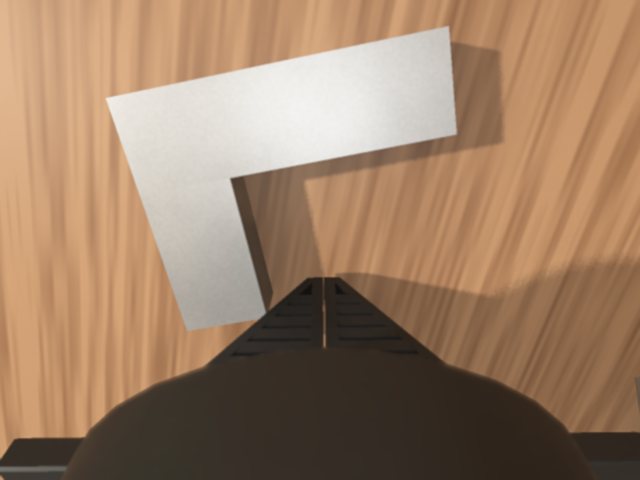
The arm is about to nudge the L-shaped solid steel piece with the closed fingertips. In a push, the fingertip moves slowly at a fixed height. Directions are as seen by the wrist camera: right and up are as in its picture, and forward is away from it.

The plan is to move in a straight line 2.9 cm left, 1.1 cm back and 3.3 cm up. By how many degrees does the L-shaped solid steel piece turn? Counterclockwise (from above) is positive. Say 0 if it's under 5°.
-29
